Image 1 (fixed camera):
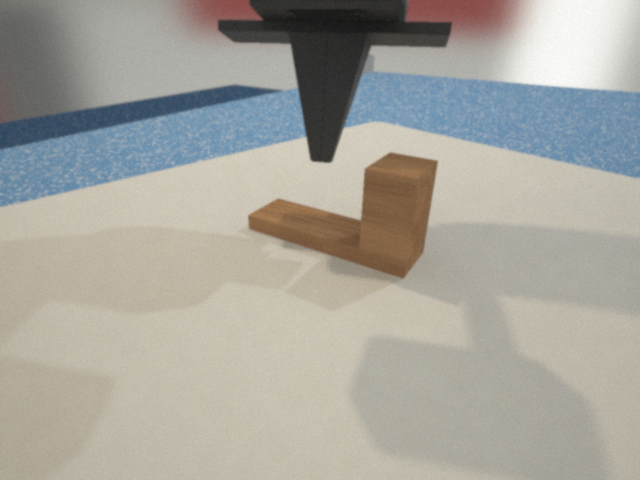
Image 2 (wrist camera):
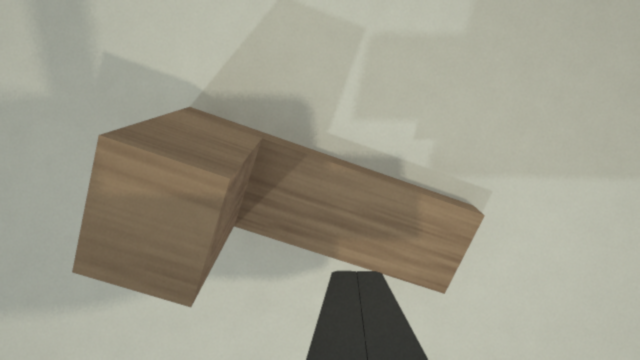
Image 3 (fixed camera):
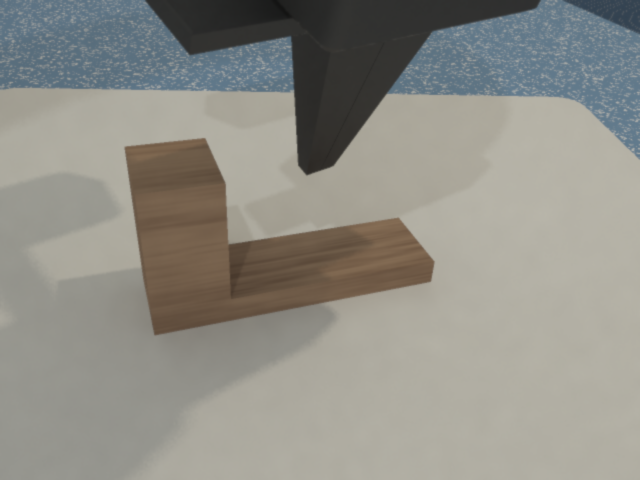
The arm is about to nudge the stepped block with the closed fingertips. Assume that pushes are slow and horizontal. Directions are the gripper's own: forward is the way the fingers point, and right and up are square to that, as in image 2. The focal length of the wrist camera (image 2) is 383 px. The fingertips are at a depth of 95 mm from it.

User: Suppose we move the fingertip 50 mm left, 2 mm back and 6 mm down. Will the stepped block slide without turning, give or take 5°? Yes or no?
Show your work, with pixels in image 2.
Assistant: The push goes from (355, 276) to (157, 296).
In image 2, it goes mostly left.
The center of mass is at (256, 198). Projected to the push's height, it's at (237, 237).
The push's line passes below the center of mass.
Pushing left, below the center of mass, turns it clockwise.
Answer: No
